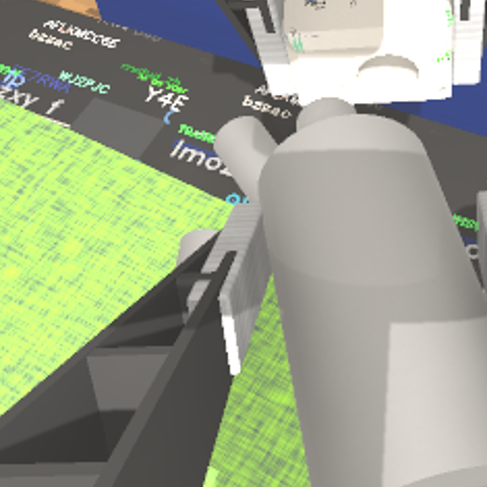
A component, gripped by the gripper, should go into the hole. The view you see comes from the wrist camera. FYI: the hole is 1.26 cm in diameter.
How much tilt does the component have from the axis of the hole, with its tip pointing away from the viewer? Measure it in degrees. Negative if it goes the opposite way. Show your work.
If it were straight, the component would be seen about 53° from end-on
It's seen about 41° from end-on
Its rear end leans 53 - 41 = 12° toward the viewer, so its tip points away from the viewer
So: 12

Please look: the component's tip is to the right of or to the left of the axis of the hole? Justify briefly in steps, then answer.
Tip at (326, 120), hole at (388, 75)
Gap along the axis ≈ 9.5 mm
Pushed straight in, it lands at (327, 82)
Its miss has a component of 60.8 px to the left
Scale that way ≈ 4.95 px/mm
Offset = 60.8 / 4.95 = 12.3 mm
So: left

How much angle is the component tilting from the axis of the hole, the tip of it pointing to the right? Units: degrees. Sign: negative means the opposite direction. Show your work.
Tip at (326, 120)
50 mm back along its center line: (386, 327)
If it were straight, that would be at (321, 365)
The difference has a component of 65.6 px to the right
At about 6.27 px/mm, that's 65.6 / 6.27 = 10.5 mm
Its rear end leans asin(10.5 / 50) = 12° that way, so its tip points to the left
So: -12

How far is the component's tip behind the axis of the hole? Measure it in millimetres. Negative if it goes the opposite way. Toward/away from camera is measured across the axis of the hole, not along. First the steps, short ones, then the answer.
Tip at (326, 120), hole at (388, 75)
Gap along the axis ≈ 9.5 mm
Pushed straight in, it lands at (327, 82)
Its miss has a component of 7.1 px away from the viewer
Scale that way ≈ 3.18 px/mm
Offset = 7.1 / 3.18 = 2.2 mm
So: 2.2
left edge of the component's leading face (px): (297, 124)
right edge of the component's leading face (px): (355, 116)
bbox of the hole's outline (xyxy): [356, 54, 419, 94]
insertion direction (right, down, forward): [-0.01, -0.86, 0.51]
